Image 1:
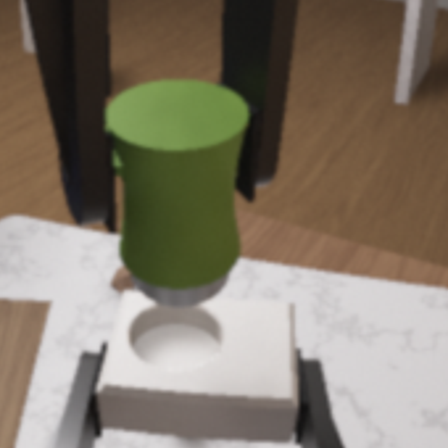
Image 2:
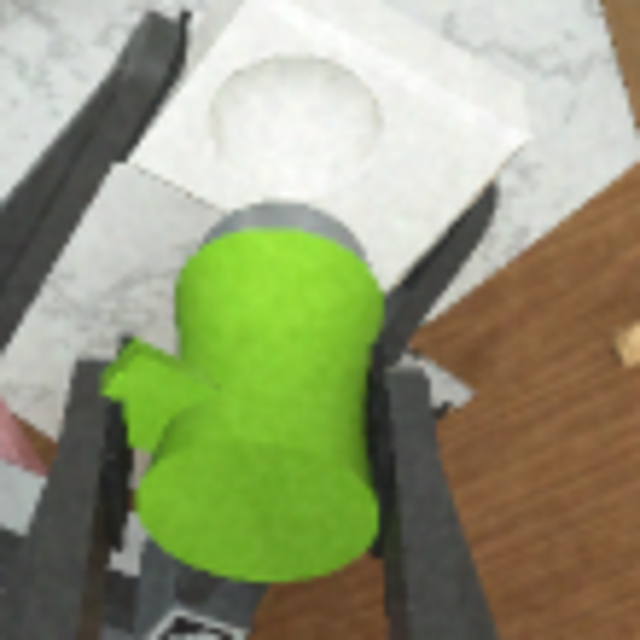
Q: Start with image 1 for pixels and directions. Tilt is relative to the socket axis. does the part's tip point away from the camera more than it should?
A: yes
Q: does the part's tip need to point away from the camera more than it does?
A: no
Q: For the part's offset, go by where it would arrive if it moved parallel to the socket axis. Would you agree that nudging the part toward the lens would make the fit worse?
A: Yes
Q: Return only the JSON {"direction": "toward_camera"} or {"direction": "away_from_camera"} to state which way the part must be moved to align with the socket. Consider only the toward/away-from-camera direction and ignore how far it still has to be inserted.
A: {"direction": "away_from_camera"}
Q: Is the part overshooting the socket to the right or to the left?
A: right
